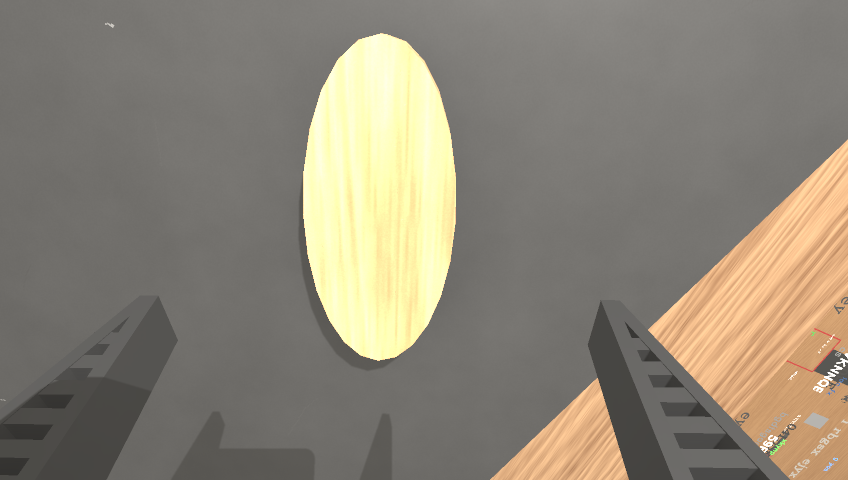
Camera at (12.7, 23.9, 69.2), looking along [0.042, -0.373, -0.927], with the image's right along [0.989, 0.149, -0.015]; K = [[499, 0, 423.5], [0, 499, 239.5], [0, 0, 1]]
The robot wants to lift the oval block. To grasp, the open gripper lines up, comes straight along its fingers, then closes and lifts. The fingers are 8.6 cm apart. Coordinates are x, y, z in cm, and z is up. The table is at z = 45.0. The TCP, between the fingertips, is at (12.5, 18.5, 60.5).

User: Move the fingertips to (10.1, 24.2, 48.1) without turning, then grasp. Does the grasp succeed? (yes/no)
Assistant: no

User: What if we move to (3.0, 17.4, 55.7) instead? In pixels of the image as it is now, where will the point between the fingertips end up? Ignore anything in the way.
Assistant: (72, 224)

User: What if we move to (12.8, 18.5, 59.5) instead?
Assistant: (400, 298)

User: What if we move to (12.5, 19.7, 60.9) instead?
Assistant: (385, 277)

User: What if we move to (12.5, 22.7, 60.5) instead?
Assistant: (408, 110)

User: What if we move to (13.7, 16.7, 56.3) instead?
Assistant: (428, 305)

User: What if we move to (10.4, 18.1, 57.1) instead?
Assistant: (315, 256)

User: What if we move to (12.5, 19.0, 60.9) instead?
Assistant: (381, 308)

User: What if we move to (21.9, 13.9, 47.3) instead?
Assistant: (585, 285)
